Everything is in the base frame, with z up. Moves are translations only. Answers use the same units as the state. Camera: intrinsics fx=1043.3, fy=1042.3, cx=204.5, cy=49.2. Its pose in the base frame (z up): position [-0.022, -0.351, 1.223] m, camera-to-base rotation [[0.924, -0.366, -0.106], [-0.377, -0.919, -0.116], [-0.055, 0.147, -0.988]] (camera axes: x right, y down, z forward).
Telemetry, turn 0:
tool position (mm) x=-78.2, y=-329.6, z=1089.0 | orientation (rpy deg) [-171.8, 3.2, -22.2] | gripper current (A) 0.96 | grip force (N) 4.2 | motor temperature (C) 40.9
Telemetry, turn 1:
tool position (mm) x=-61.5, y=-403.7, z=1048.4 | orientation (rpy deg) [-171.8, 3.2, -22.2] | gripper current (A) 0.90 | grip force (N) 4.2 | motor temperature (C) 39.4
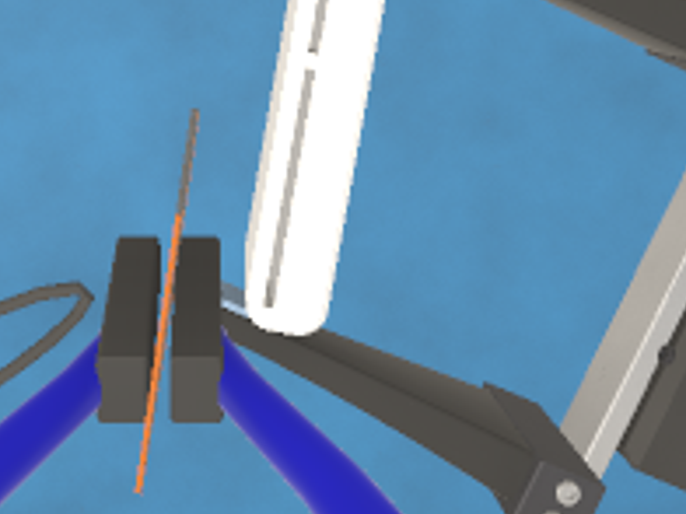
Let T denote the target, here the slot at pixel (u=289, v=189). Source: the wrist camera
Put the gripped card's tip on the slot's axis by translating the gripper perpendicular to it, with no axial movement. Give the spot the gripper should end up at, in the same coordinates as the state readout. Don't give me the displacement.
x=-35.9, y=-405.0, z=1047.3

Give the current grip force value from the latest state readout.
4.2 N
